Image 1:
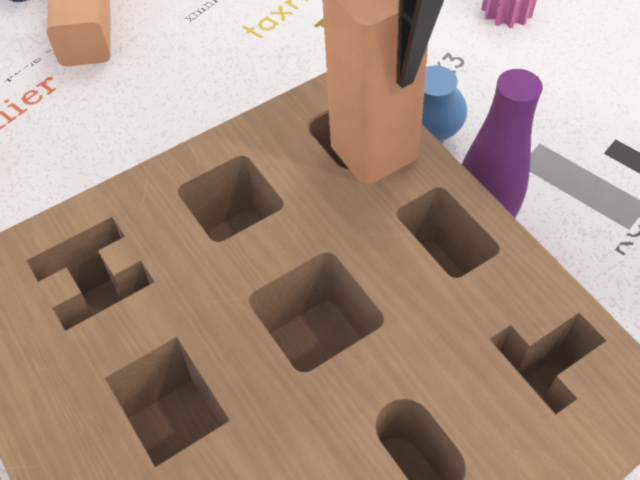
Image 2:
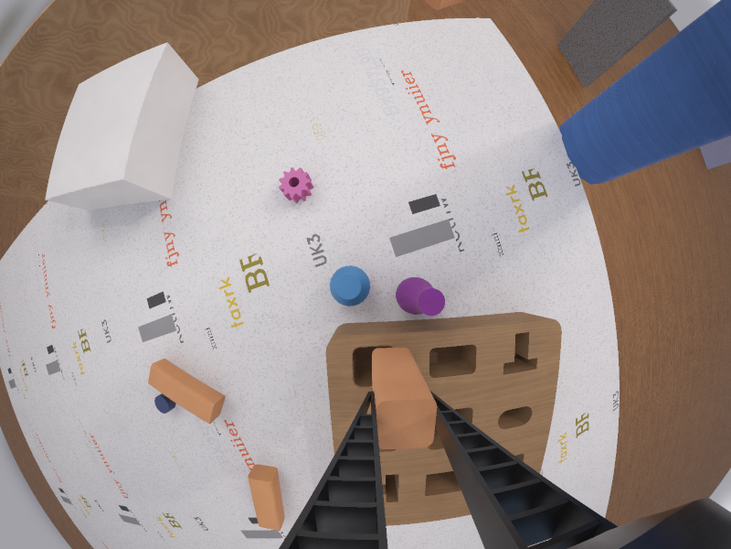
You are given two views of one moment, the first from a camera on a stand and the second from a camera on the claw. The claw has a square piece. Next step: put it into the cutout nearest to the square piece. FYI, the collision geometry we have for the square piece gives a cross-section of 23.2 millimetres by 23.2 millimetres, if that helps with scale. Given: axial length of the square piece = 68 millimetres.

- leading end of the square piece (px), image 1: (374, 148)
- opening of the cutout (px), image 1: (355, 131)
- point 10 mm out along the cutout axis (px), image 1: (356, 111)
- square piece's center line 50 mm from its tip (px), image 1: (375, 36)
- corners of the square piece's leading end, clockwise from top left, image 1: (326, 141), (383, 111), (423, 155), (364, 187)
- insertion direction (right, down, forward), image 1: [0.01, 0.55, 0.84]
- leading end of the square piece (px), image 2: (391, 365)
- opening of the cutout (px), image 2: (374, 367)
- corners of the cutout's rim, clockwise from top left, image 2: (352, 347), (394, 345), (395, 385), (354, 387)
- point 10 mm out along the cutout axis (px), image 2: (374, 372)
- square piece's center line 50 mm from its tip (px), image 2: (400, 404)
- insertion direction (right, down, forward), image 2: [0.00, 0.01, 1.00]
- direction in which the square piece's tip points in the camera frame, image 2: [0.00, -0.04, 1.00]
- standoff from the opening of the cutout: 1 mm
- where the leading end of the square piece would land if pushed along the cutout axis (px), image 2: (391, 365)
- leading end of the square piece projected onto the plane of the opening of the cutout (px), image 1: (374, 149)
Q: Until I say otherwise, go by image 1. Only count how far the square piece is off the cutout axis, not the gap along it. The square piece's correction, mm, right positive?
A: -7 mm
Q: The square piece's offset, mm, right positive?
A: 7 mm
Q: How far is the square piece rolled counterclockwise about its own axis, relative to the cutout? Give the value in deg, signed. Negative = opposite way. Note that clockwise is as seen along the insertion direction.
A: -2
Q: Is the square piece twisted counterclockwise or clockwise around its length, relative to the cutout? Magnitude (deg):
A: clockwise, 2°
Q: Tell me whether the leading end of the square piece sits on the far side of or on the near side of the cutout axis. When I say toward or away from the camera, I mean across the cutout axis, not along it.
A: near side
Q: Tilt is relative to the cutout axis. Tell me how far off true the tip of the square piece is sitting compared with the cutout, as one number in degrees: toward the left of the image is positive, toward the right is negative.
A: -2°
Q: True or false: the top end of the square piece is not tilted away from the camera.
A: True
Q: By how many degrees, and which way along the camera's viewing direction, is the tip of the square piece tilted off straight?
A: 2° away from the camera
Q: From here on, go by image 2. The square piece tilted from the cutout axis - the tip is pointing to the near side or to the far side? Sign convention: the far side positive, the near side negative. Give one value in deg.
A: -3
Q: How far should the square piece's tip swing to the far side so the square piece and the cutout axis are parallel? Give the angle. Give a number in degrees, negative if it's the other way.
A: 3
